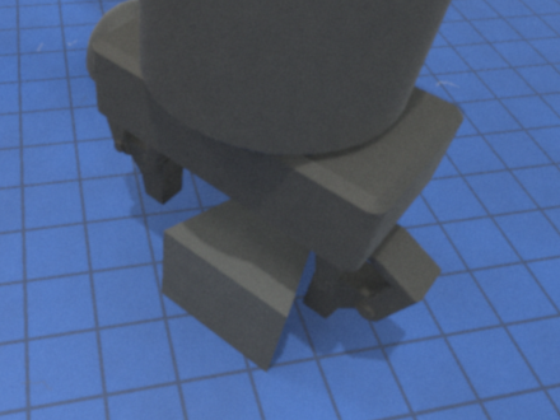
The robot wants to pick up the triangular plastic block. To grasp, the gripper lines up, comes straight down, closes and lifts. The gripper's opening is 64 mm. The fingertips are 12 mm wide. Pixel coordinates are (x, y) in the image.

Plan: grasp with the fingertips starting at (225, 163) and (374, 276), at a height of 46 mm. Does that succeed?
No
